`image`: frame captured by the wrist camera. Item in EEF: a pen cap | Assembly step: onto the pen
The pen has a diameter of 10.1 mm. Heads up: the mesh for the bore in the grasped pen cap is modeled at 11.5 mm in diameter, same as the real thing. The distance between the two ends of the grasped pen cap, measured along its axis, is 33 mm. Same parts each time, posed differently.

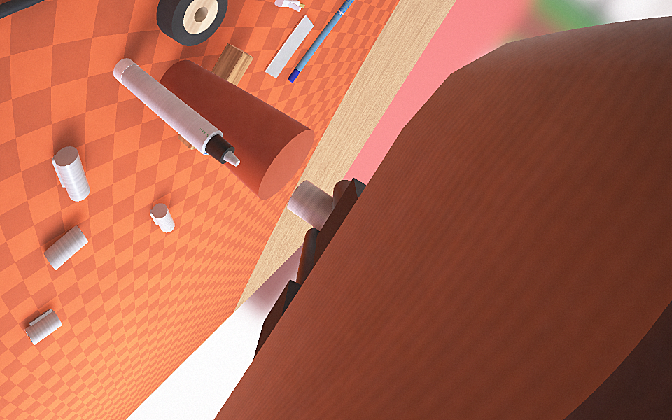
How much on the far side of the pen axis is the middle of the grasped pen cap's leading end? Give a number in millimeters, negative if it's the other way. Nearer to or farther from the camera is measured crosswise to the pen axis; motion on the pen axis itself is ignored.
5.9
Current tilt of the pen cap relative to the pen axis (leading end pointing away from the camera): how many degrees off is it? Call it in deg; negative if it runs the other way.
1
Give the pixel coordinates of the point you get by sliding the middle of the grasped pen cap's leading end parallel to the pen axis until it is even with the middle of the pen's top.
(249, 156)
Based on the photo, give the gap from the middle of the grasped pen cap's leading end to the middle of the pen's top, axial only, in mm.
28.3

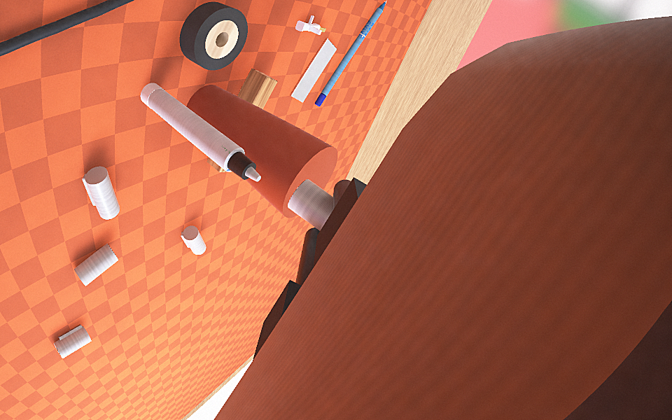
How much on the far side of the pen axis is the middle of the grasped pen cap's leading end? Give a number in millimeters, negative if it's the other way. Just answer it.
0.9
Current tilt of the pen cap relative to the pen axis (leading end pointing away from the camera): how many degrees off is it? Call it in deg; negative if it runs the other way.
-9
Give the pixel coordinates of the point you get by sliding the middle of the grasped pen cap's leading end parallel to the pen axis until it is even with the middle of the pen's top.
(266, 169)
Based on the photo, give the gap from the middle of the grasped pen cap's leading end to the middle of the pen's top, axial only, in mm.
18.9

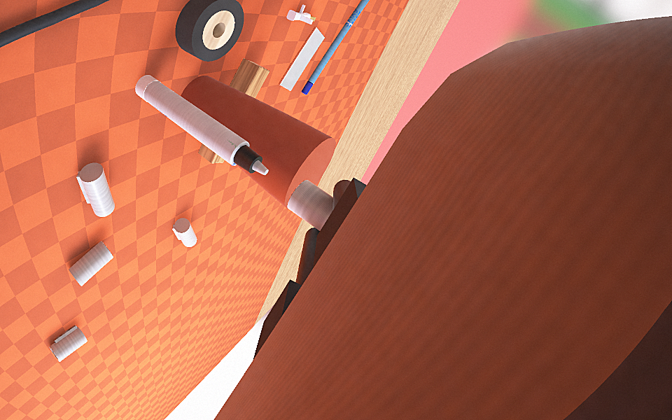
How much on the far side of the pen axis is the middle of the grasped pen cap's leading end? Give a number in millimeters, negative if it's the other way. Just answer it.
-0.1
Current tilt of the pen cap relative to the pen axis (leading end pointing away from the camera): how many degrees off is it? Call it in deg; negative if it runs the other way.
0
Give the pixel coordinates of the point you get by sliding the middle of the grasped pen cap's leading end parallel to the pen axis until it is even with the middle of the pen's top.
(266, 172)
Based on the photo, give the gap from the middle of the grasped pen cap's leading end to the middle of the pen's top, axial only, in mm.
17.8

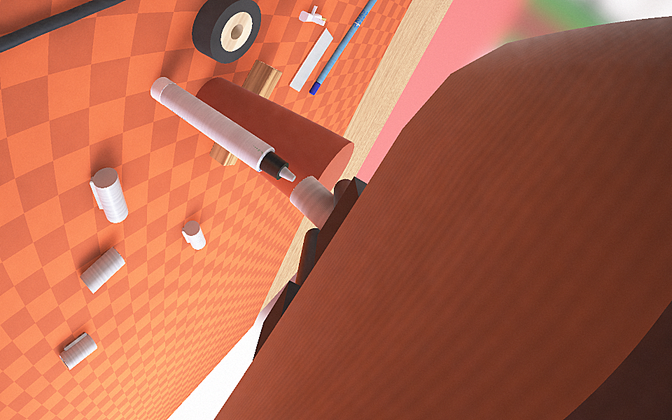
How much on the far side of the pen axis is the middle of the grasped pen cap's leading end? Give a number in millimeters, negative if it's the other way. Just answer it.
-0.6
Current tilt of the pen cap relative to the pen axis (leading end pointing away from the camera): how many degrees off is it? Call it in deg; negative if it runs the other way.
8
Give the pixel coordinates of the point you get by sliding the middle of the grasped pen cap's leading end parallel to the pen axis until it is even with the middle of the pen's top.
(291, 181)
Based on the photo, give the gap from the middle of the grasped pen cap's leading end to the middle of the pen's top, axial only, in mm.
5.9

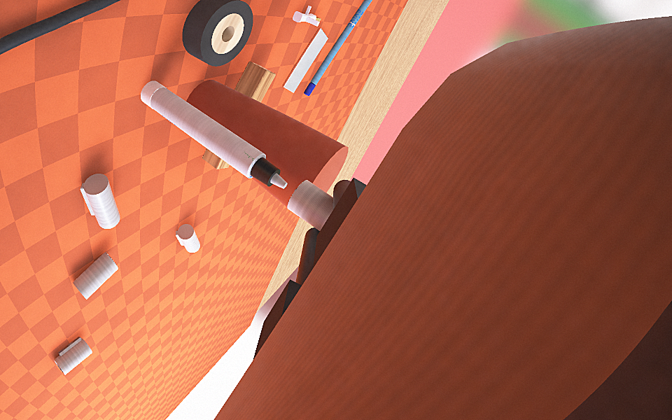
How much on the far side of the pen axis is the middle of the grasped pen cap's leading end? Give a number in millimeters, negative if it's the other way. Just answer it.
0.0
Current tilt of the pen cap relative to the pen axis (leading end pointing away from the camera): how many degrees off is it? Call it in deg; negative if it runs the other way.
0
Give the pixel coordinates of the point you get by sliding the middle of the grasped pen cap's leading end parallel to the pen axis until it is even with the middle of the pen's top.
(285, 185)
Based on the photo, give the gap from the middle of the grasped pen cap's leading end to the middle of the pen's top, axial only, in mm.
6.6

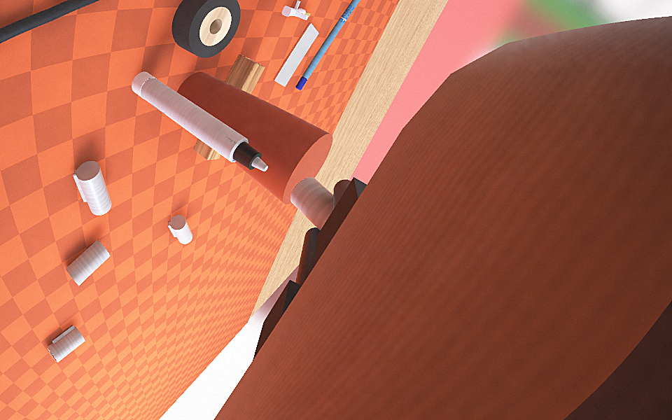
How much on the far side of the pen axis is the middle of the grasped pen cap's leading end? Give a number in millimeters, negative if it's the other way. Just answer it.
4.6
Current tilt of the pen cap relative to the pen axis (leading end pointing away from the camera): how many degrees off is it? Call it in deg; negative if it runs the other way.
18
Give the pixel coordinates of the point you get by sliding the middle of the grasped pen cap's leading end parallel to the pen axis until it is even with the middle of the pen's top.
(270, 168)
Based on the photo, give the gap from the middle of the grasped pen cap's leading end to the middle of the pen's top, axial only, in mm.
18.8

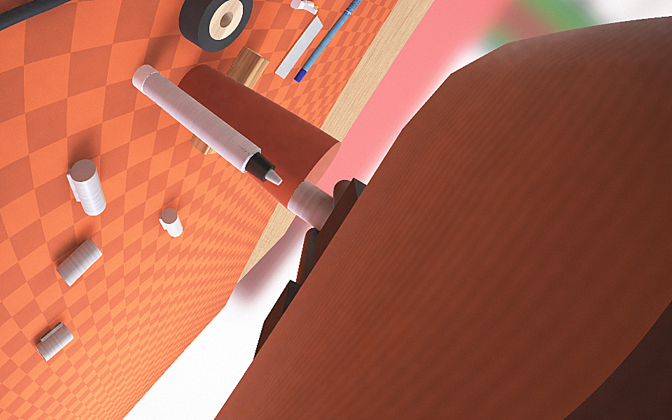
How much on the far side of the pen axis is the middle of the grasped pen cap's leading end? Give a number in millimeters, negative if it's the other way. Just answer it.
1.4
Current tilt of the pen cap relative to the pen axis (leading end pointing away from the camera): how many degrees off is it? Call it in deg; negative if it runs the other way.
5
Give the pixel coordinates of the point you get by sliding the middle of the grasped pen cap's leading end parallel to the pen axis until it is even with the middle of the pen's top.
(281, 182)
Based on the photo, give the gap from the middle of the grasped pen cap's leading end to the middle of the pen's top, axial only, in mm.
8.8

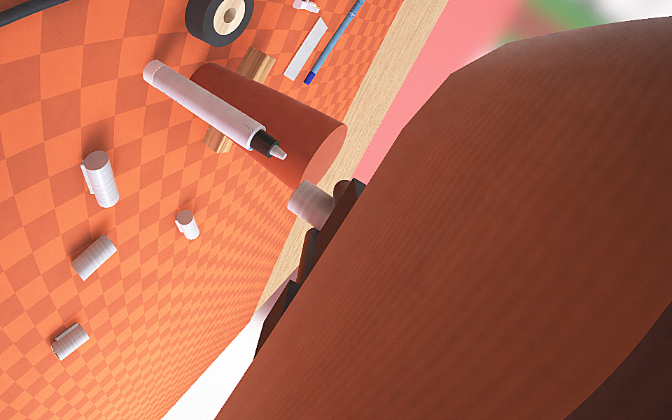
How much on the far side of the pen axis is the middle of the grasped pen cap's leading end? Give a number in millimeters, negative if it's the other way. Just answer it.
1.1
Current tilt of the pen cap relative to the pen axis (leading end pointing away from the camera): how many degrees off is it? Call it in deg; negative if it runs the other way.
0
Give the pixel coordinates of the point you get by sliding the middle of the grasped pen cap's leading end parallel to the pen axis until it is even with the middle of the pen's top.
(272, 176)
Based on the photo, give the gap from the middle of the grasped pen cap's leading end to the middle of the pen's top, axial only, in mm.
14.0
